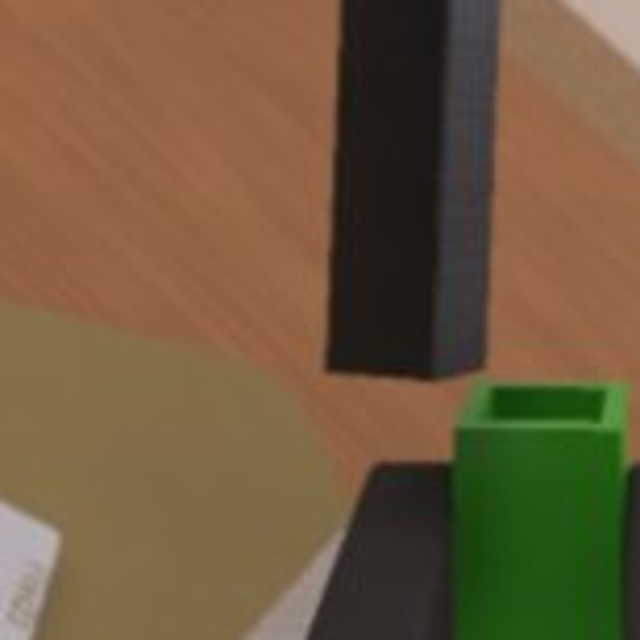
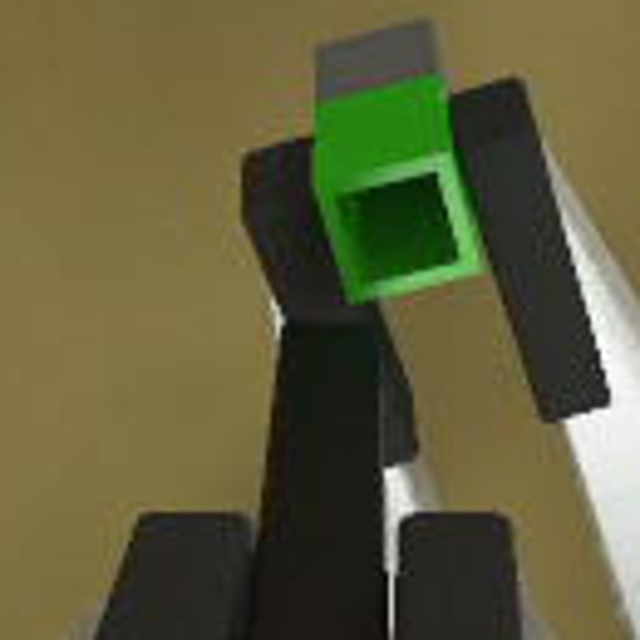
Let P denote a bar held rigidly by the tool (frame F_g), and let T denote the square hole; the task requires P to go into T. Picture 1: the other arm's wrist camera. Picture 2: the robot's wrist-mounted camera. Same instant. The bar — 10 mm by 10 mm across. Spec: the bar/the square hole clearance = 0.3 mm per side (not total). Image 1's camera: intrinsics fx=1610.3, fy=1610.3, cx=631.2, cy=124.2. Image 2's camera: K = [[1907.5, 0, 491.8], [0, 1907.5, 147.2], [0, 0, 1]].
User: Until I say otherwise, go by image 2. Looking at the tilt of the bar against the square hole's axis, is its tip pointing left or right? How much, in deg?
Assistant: Right, 1°

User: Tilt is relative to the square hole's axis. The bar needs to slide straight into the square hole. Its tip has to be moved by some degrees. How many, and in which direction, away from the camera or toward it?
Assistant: 9 degrees, toward the camera.

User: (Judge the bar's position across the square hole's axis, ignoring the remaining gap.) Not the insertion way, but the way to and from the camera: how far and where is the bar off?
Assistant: 12.5 mm too far from the camera

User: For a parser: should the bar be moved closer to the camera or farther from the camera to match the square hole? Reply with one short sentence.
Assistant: It should be moved closer to the camera.

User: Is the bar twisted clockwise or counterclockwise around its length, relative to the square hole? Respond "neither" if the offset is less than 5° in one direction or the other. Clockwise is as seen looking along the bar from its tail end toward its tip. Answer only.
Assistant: Clockwise

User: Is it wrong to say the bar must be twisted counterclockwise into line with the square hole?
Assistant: No
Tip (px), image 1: (407, 371)
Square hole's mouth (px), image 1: (544, 403)
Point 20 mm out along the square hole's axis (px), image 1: (543, 177)
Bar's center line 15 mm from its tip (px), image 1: (414, 185)
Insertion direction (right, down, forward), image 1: [0.00, 0.99, 0.12]
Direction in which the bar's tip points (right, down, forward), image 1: [-0.04, 1.00, -0.03]
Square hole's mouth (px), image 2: (398, 229)
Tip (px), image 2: (329, 368)
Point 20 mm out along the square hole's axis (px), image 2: (405, 327)
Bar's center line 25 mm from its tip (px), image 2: (324, 475)
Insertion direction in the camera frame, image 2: [-0.08, -0.41, 0.91]
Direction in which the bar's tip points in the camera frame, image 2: [-0.07, -0.26, 0.96]
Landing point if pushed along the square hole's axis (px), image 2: (329, 340)
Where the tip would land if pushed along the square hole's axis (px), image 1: (407, 439)

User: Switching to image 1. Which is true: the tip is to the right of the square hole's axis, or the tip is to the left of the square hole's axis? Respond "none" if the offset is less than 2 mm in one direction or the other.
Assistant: Left

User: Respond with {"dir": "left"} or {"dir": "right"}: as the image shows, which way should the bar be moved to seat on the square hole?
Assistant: {"dir": "right"}
